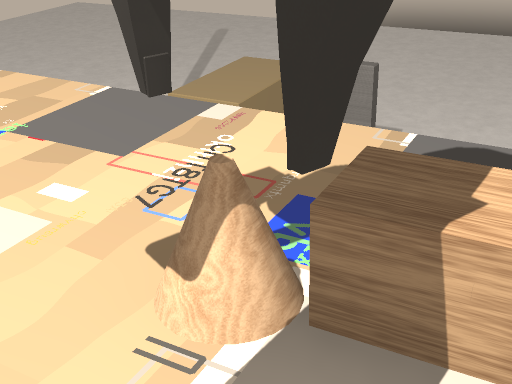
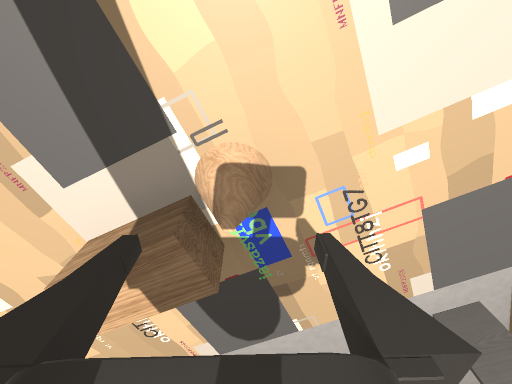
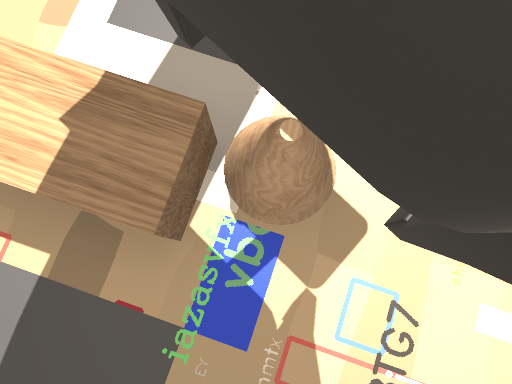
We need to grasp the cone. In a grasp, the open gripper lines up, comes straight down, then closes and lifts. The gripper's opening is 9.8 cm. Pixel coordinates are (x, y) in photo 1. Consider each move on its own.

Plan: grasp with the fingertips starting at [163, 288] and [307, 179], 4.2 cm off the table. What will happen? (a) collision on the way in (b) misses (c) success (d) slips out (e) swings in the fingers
d

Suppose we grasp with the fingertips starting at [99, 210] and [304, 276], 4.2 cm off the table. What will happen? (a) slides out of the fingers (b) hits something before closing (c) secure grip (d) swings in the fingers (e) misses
e

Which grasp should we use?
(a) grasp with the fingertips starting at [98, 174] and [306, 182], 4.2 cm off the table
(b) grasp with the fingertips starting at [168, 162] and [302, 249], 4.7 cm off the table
(b)

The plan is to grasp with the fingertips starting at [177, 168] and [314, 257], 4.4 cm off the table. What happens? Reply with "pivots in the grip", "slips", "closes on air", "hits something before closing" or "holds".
holds

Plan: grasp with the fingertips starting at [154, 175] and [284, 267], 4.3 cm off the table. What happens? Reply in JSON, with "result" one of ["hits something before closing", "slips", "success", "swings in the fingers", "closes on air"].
{"result": "success"}
